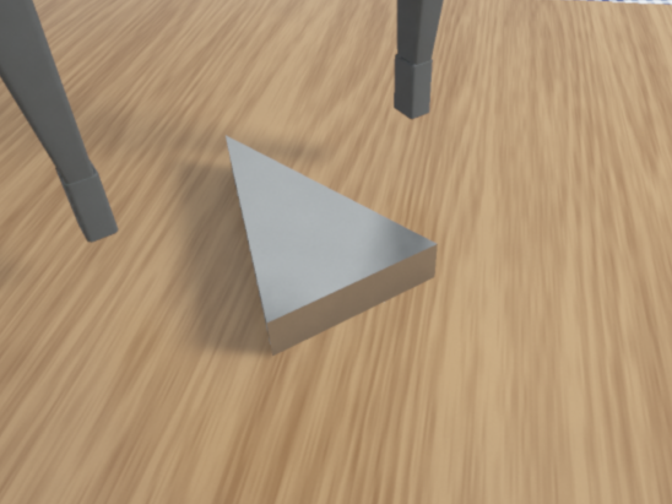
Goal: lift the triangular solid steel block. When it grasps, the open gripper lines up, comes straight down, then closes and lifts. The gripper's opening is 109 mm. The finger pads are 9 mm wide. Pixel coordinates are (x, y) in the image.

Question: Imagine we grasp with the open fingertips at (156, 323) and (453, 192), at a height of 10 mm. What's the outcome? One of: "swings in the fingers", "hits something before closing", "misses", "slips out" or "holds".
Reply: holds
